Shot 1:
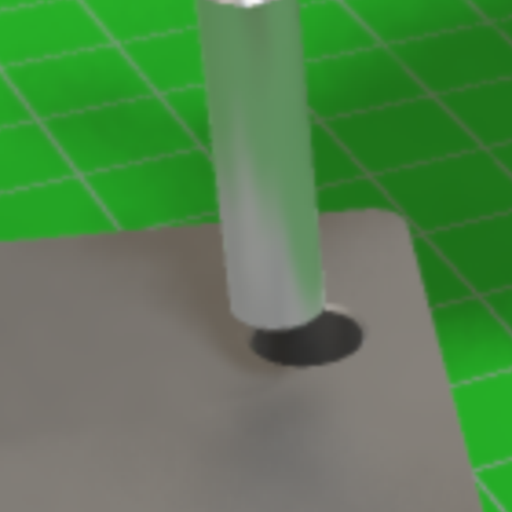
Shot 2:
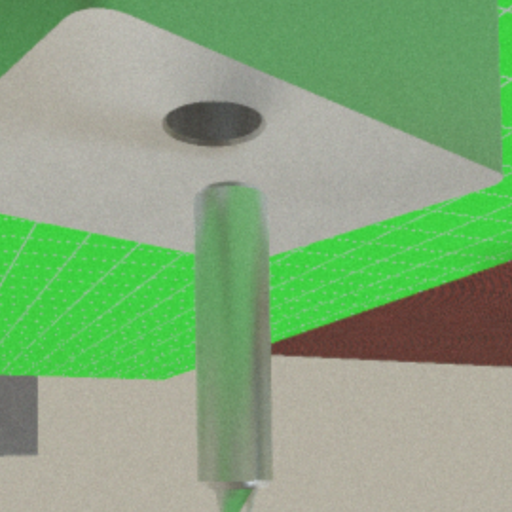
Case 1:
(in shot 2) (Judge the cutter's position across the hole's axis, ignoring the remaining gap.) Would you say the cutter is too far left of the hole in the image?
No

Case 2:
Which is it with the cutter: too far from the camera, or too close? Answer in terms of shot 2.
Too far from the camera, 5.4 mm.

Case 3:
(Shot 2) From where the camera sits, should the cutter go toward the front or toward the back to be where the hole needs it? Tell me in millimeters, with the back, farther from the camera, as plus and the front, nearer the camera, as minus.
-5.4 mm
